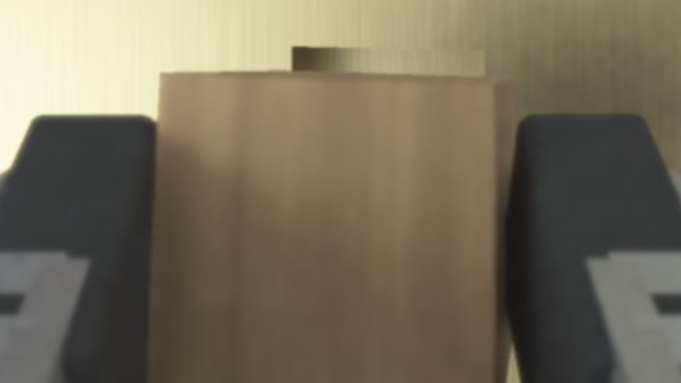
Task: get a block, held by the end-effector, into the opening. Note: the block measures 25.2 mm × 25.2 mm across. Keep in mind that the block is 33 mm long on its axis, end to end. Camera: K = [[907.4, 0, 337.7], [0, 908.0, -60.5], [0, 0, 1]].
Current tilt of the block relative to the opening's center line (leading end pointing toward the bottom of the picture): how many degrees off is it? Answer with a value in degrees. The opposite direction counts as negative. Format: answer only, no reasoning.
7
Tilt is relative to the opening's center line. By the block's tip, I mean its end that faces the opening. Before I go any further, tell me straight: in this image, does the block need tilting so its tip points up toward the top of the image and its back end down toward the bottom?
Yes
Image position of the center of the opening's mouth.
(385, 147)
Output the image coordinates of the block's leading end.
(391, 194)
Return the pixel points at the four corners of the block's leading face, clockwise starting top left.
(281, 70), (514, 77), (513, 331), (272, 309)
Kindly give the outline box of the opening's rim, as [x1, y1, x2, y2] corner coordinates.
[291, 46, 485, 253]
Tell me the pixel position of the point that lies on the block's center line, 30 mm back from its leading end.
(323, 250)
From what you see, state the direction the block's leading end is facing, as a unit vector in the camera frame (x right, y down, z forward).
[0.22, 0.13, 0.97]
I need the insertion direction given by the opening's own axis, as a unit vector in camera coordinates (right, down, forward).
[0.24, 0.01, 0.97]
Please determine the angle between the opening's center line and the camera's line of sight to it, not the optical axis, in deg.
16°
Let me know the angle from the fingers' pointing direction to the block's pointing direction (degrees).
39°
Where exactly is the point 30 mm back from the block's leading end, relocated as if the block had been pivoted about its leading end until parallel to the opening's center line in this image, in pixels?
(319, 301)
